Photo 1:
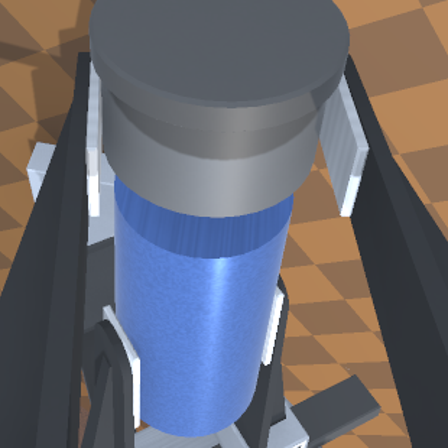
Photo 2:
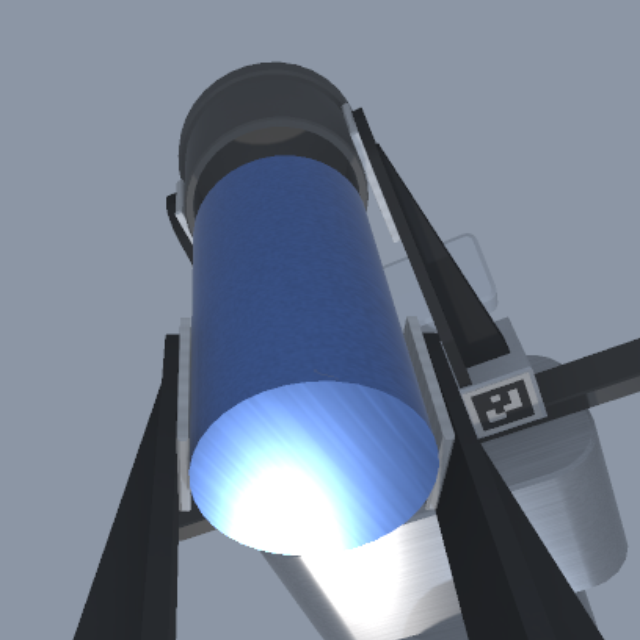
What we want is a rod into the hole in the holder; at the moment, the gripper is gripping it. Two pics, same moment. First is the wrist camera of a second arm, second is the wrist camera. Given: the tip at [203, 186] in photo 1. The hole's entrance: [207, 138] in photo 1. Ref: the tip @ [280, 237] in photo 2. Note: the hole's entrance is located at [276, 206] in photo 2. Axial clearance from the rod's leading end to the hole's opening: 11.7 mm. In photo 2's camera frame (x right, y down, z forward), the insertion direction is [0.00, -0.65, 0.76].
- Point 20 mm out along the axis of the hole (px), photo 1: [200, 217]
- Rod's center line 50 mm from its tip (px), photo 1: [188, 343]
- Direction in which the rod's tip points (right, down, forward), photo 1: [0.00, -0.77, -0.64]
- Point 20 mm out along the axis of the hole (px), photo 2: [283, 262]
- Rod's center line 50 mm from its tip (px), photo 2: [306, 424]
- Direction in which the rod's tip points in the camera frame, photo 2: [0.00, -0.65, 0.76]
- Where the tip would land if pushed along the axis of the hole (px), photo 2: [276, 206]
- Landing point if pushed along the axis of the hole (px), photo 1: [207, 137]
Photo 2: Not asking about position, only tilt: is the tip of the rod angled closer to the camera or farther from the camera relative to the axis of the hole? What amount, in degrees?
Farther, 0.4°
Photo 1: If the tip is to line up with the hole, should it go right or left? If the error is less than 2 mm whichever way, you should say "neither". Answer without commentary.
neither
